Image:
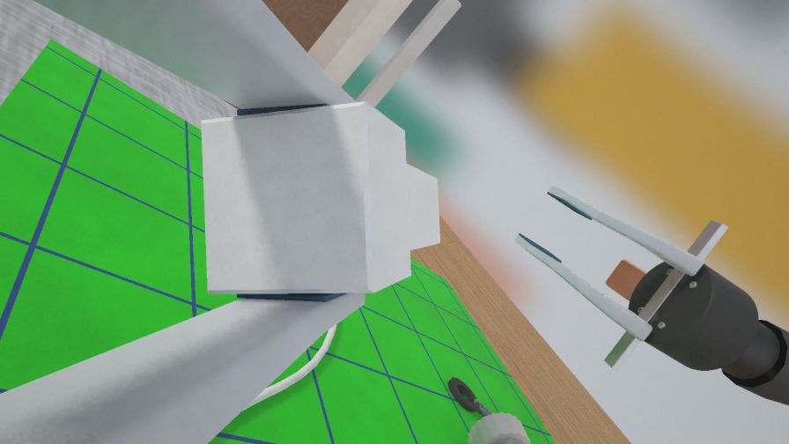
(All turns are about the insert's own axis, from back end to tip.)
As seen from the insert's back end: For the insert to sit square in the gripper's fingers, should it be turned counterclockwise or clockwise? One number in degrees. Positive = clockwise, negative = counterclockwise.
2.6
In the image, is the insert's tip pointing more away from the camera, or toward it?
away
